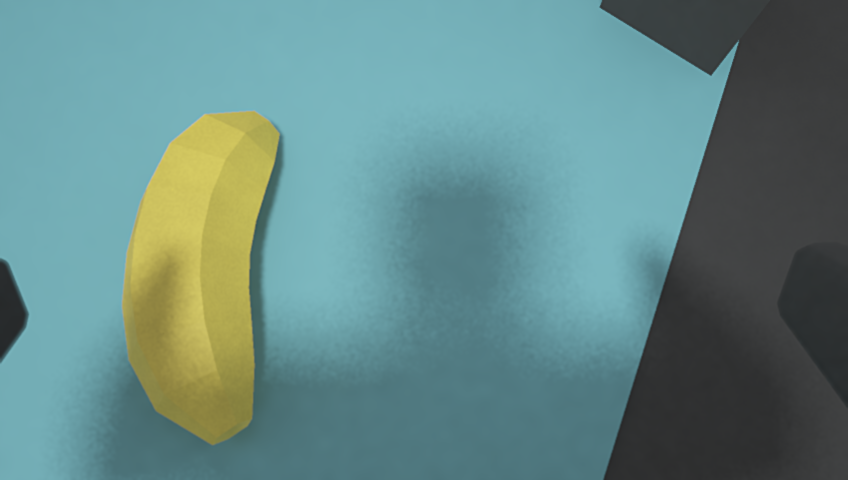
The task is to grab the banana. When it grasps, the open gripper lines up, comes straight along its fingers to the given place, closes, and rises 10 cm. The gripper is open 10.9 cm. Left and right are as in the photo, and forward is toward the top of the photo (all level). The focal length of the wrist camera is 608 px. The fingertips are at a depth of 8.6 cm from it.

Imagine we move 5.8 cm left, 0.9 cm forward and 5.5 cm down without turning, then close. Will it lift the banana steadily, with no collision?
No.

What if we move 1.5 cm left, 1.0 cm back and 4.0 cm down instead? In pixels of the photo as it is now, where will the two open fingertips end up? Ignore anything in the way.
(56, 392) and (608, 382)
